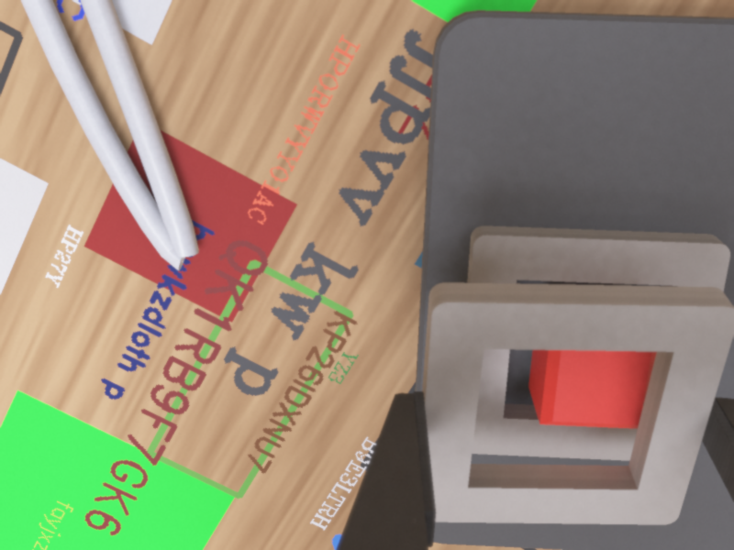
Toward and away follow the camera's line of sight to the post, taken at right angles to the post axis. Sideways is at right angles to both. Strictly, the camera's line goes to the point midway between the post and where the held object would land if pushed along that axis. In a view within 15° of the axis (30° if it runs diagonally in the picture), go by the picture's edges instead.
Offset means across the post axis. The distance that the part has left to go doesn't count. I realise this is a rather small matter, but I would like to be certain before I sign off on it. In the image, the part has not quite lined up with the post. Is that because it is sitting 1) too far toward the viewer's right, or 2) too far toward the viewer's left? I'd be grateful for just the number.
2
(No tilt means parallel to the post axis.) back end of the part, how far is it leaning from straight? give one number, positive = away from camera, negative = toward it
+10.0°
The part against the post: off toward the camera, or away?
toward the camera
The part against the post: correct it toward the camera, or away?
away
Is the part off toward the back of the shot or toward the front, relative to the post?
Toward the front
